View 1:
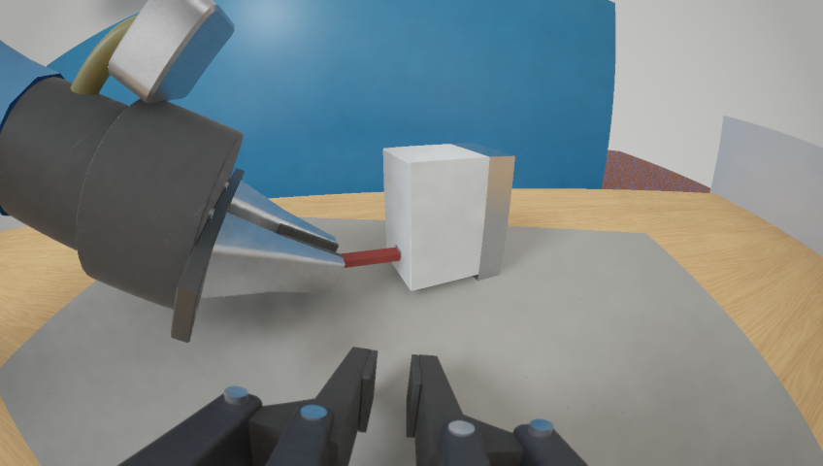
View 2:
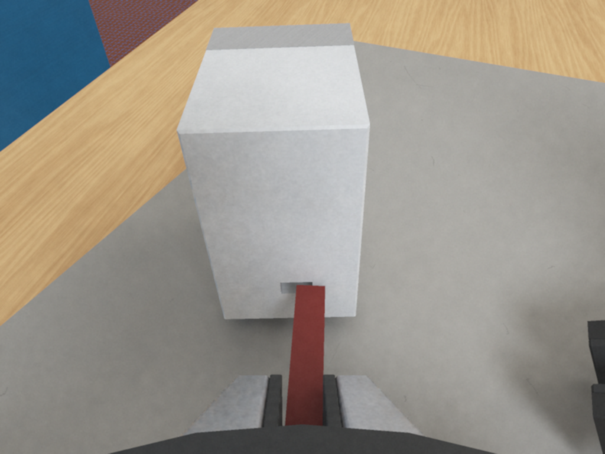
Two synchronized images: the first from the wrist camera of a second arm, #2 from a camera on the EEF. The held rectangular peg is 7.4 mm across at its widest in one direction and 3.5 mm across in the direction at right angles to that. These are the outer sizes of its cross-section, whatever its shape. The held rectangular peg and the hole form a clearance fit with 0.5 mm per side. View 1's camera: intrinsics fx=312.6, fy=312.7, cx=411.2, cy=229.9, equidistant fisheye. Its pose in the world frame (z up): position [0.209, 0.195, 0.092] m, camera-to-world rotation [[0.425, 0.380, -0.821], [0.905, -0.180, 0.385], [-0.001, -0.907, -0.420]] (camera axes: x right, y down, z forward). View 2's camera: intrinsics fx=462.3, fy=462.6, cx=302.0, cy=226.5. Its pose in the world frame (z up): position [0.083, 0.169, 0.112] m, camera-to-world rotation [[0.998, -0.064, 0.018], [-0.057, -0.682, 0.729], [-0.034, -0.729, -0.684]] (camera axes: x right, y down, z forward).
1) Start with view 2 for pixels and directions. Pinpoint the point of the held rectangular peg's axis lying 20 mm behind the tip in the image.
(307, 357)
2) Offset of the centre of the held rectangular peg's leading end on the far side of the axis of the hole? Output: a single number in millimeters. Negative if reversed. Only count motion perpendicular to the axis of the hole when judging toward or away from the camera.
-0.9
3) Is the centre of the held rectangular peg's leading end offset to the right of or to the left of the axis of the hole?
right
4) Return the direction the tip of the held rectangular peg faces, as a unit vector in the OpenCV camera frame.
[0.05, -0.66, 0.75]
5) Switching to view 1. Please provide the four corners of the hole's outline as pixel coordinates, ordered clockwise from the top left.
(395, 243), (401, 251), (401, 259), (395, 251)
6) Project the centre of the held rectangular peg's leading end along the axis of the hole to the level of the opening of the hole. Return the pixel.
(400, 253)
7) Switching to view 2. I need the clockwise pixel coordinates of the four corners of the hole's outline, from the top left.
(280, 282), (312, 281), (312, 293), (281, 293)
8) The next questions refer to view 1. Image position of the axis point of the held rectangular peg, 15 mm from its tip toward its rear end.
(367, 257)
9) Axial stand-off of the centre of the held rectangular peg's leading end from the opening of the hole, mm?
1.4 mm
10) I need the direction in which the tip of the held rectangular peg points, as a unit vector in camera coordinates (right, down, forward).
[0.95, -0.10, 0.31]
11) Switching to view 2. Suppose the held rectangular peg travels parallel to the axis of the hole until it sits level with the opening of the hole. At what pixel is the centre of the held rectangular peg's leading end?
(310, 285)
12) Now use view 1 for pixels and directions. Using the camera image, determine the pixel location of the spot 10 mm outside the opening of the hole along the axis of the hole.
(379, 254)
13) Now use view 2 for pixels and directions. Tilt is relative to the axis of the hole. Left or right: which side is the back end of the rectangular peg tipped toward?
Left
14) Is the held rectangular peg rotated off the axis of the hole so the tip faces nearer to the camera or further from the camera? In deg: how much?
2° further
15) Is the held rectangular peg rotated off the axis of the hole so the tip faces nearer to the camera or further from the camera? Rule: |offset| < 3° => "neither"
neither
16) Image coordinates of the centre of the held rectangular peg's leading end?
(310, 289)
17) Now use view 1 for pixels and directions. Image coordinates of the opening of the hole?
(398, 251)
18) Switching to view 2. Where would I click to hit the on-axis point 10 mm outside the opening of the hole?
(296, 319)
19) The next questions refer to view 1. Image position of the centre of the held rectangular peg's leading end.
(398, 253)
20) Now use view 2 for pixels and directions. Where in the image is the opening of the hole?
(296, 287)
